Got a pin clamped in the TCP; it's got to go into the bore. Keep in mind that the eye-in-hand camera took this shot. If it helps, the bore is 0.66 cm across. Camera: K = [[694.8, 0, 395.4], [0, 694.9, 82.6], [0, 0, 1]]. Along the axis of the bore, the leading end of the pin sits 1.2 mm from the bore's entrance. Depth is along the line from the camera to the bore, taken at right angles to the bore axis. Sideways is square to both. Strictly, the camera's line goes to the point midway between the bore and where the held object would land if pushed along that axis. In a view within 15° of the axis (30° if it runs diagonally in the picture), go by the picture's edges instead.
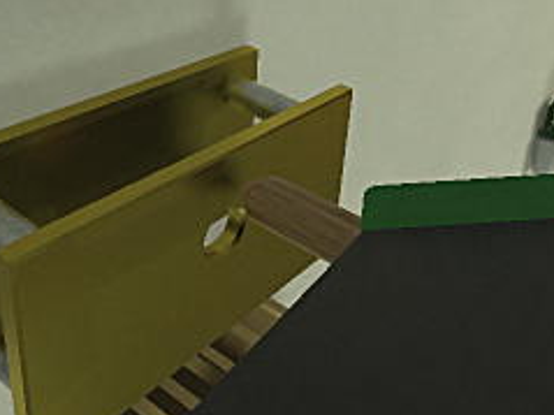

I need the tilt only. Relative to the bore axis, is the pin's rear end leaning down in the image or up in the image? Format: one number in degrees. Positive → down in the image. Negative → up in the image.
0
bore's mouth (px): (225, 233)
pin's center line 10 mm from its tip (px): (301, 217)
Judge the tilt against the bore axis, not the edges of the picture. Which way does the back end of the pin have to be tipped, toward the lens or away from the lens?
Away from the lens
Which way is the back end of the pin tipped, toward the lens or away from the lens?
Toward the lens
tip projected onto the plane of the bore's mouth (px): (239, 185)
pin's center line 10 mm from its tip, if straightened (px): (307, 222)
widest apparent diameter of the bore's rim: 53 px
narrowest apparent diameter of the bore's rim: 28 px
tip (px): (246, 189)
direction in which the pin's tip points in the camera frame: [-0.78, -0.25, 0.57]
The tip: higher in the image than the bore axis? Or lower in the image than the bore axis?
higher
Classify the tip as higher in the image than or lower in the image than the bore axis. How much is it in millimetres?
6.0 mm higher
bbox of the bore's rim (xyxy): [206, 209, 243, 256]
